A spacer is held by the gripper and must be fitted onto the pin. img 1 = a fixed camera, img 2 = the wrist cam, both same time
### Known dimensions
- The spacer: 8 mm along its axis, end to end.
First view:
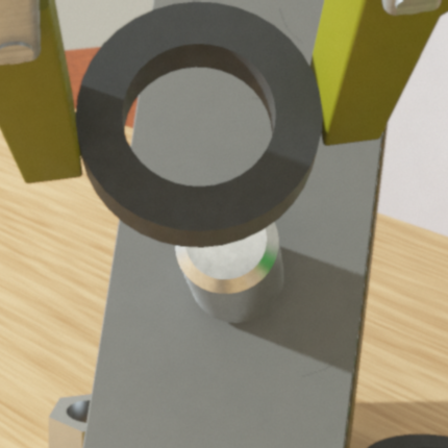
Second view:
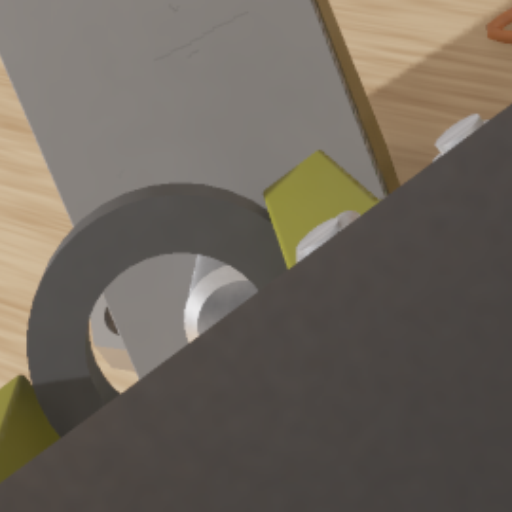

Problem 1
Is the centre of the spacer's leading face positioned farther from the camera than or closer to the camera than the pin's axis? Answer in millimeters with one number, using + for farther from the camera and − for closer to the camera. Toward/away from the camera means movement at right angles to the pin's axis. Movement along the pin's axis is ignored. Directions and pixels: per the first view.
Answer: +11.2
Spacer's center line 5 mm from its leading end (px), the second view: (181, 339)
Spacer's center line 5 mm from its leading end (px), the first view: (198, 122)
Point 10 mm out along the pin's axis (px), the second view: (243, 354)
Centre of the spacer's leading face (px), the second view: (180, 327)

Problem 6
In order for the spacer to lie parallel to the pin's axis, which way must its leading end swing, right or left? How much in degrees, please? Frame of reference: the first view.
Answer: Right, 7°

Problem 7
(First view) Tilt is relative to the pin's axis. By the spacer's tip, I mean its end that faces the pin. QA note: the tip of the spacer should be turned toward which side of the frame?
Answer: Right
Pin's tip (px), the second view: (246, 326)
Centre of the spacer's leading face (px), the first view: (198, 135)
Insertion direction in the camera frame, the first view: [0.13, 0.19, 0.97]
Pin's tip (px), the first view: (225, 239)
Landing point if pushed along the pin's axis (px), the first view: (211, 180)
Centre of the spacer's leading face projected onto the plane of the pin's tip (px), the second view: (193, 271)
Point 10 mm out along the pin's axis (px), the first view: (220, 222)

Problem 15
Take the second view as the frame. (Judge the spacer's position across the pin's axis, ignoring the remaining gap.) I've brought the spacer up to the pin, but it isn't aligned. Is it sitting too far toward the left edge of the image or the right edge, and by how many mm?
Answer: The left edge, 8.7 mm

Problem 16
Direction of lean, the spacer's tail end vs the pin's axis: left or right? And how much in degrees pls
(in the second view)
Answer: Right, 4°
